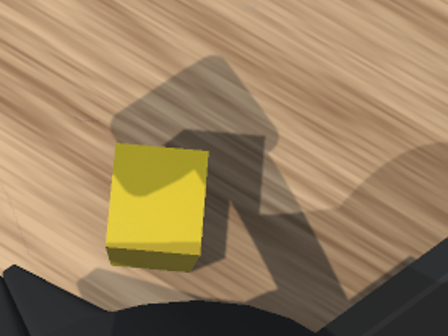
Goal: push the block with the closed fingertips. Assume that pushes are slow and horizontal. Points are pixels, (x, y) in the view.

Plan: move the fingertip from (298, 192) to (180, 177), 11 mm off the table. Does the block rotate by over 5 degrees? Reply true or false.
true
